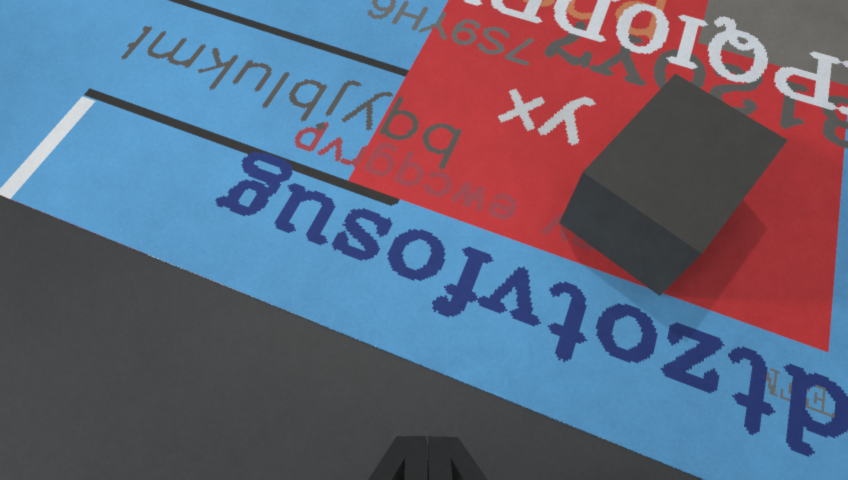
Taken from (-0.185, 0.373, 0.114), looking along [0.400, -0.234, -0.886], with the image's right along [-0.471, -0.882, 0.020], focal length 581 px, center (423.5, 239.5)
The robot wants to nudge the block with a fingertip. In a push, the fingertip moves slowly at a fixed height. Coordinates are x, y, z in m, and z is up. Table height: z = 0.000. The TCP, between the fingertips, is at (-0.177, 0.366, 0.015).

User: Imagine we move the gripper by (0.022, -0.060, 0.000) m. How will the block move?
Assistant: It slides along with almost no turn.

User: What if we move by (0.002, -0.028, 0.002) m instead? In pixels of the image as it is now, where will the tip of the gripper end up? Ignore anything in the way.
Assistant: (570, 377)
